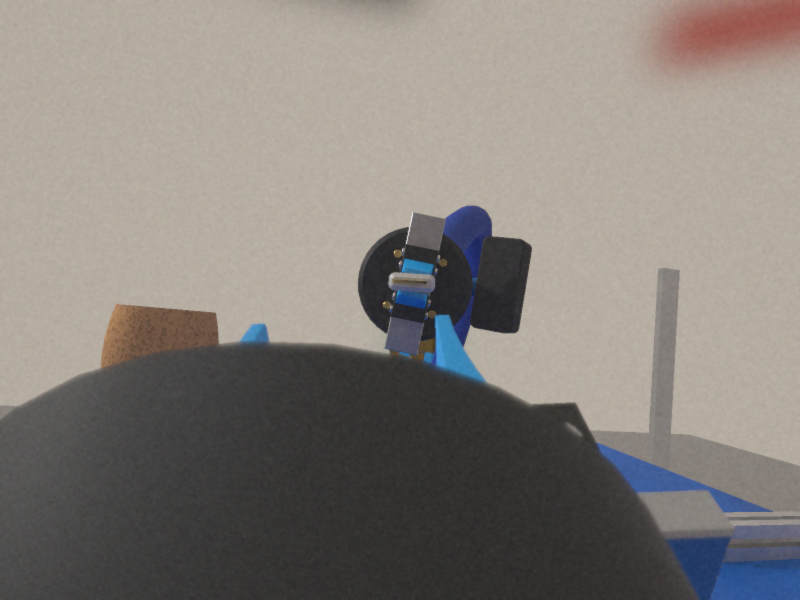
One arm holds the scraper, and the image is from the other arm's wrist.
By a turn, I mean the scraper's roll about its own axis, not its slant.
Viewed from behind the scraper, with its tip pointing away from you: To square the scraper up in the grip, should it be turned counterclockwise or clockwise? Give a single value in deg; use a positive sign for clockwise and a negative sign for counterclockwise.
-8
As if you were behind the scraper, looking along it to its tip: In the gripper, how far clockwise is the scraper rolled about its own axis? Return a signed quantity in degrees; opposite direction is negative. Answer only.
+8
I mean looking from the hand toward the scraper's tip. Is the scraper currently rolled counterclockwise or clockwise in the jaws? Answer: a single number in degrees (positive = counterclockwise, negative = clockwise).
-8
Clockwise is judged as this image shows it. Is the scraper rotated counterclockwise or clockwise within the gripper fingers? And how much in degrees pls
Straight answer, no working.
Counterclockwise, 8 deg
